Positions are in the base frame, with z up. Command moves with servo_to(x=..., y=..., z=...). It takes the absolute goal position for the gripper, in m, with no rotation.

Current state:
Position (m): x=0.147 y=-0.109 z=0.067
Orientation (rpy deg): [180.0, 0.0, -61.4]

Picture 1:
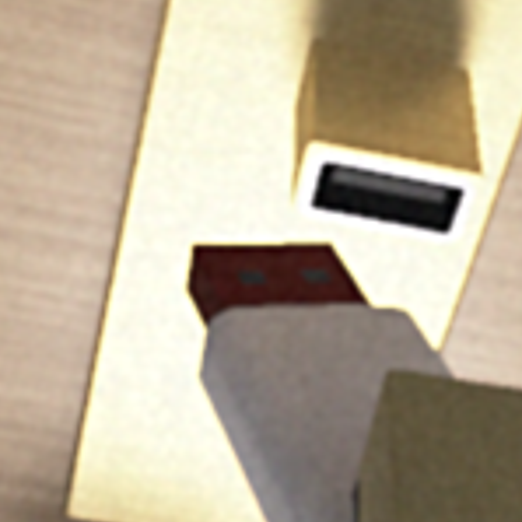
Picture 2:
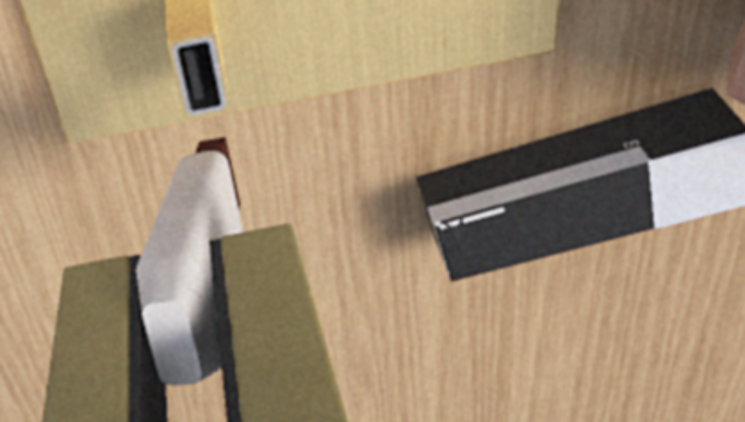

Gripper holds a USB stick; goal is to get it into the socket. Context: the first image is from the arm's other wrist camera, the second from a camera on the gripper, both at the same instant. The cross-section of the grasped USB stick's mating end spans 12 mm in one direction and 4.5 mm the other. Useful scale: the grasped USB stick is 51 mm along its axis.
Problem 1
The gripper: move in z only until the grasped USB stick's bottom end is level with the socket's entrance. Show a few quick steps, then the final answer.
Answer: Now at x=0.147 y=-0.109 z=0.067
Move by x=0.000 y=0.000 z=-0.012
x: 0.147 + 0.000 = 0.147
y: -0.109 + 0.000 = -0.109
z: 0.067 - 0.012 = 0.055
Answer: servo_to(x=0.147, y=-0.109, z=0.055)

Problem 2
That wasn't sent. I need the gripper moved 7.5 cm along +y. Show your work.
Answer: Now at x=0.147 y=-0.109 z=0.067
Move by x=0.000 y=0.075 z=0.000
x: 0.147 + 0.000 = 0.147
y: -0.109 + 0.075 = -0.034
z: 0.067 + 0.000 = 0.067
Answer: servo_to(x=0.147, y=-0.034, z=0.067)
